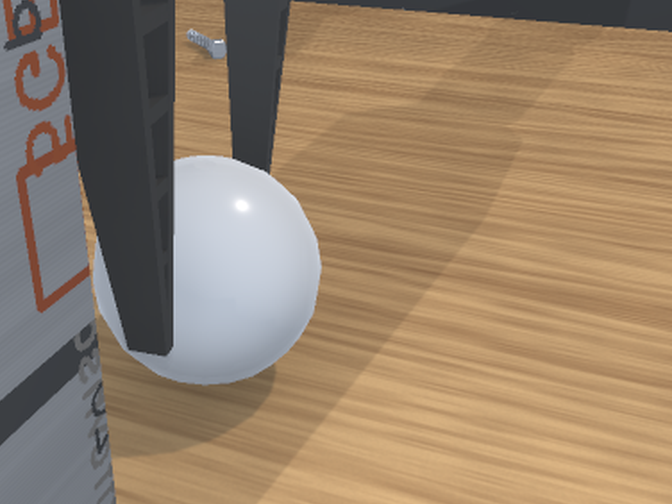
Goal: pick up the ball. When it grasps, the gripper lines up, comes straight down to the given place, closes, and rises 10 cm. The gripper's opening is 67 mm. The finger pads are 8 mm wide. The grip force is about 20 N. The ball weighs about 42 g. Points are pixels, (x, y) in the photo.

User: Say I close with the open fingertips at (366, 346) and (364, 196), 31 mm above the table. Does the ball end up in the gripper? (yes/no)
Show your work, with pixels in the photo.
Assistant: Way in: clear.
Between the pads: nothing. They close 6 mm to the side of it.
Answer: no
